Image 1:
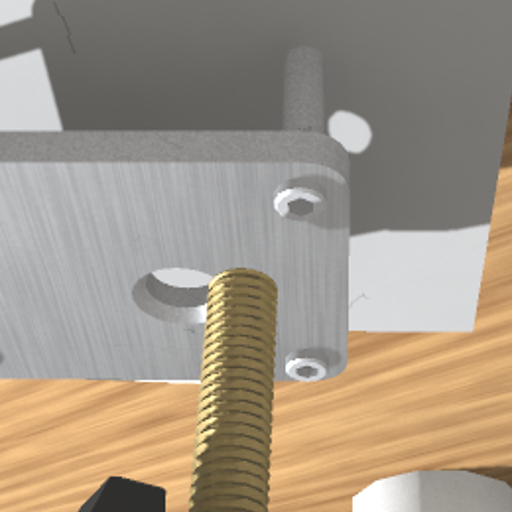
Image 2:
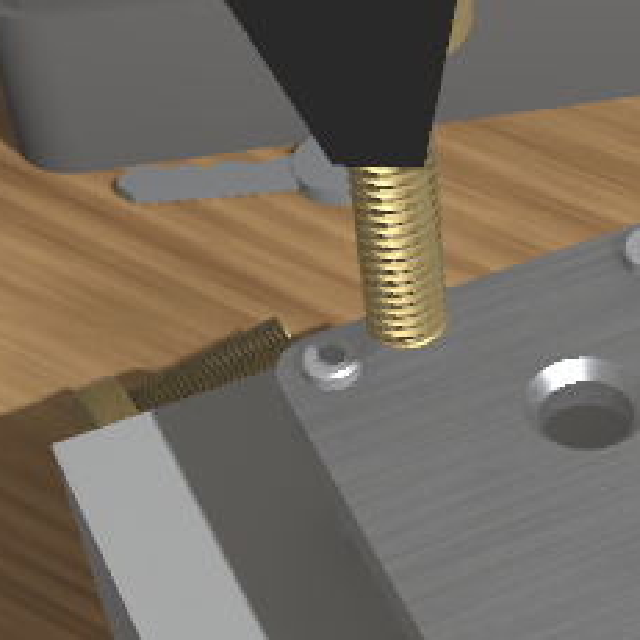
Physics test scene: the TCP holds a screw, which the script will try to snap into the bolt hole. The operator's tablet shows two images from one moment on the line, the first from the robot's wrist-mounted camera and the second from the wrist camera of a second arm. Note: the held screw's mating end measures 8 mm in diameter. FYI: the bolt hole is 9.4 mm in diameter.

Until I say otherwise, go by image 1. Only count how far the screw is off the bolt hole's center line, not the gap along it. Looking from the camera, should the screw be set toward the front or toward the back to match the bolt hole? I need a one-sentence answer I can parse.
It should be set toward the back.

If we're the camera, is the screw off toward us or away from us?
toward us

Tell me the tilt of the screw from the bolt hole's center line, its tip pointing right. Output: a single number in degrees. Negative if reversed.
0
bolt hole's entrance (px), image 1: (181, 297)
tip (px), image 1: (243, 286)
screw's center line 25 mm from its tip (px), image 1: (229, 496)
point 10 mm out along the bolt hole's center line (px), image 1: (174, 365)
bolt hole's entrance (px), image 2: (586, 402)
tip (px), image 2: (407, 323)
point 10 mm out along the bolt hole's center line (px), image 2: (587, 322)
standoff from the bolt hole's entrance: 8.5 mm
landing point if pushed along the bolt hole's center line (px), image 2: (413, 390)
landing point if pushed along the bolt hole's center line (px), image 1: (247, 227)

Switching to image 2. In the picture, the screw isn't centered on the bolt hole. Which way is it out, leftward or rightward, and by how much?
Leftward, 16.9 mm

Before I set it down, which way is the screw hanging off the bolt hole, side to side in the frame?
Left

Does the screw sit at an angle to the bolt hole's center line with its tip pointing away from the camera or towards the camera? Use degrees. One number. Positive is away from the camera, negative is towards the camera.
0

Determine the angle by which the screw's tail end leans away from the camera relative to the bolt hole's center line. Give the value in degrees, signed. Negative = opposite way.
0
